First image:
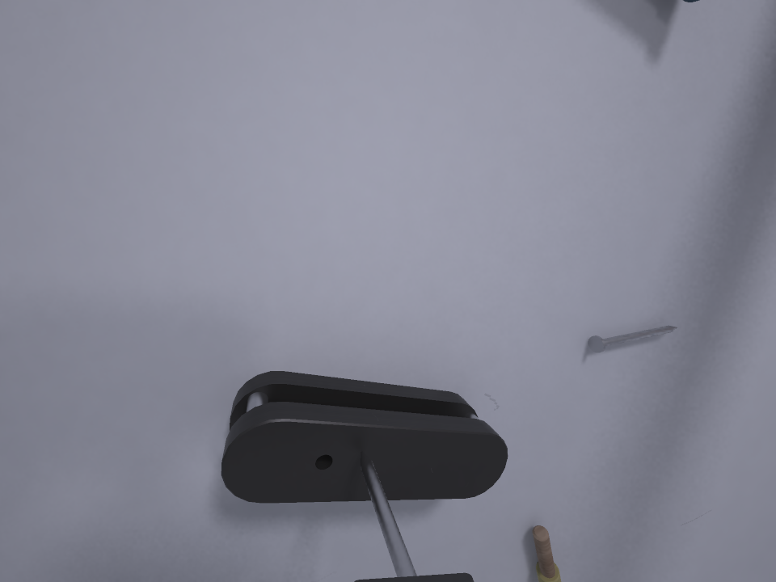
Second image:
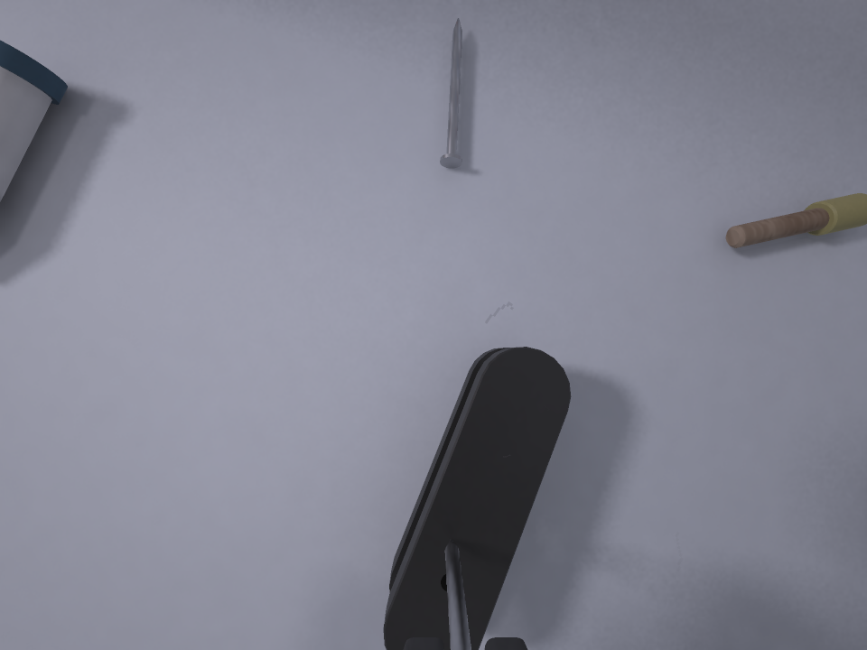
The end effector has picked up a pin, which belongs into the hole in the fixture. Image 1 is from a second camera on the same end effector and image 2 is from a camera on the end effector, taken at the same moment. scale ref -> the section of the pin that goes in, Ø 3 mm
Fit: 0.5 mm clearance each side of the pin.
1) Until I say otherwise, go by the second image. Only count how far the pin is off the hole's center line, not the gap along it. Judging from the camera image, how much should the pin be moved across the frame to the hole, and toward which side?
1.6 mm toward the left

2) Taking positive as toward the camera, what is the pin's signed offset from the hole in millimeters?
+9.0 mm

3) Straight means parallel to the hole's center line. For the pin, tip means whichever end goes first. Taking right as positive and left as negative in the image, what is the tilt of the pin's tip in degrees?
2°

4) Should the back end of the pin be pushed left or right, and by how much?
Right, 2°

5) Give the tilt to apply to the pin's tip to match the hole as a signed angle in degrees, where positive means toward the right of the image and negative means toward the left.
-2°
